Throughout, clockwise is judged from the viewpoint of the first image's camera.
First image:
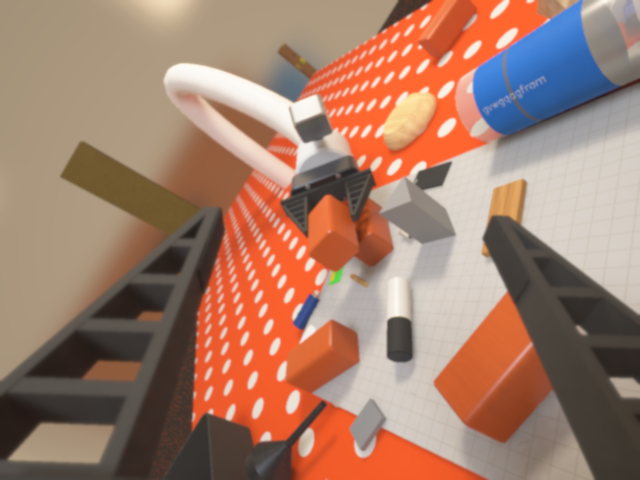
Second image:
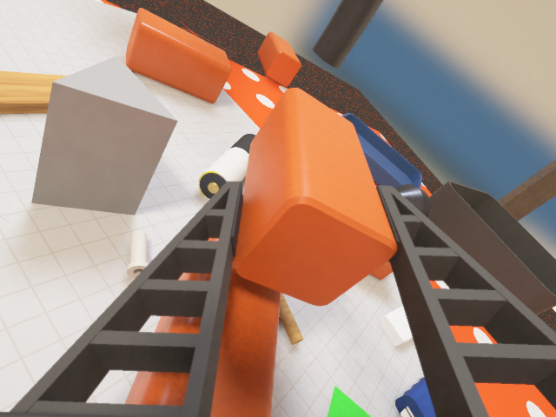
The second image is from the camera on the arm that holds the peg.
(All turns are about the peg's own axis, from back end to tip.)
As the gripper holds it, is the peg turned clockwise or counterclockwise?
Counterclockwise
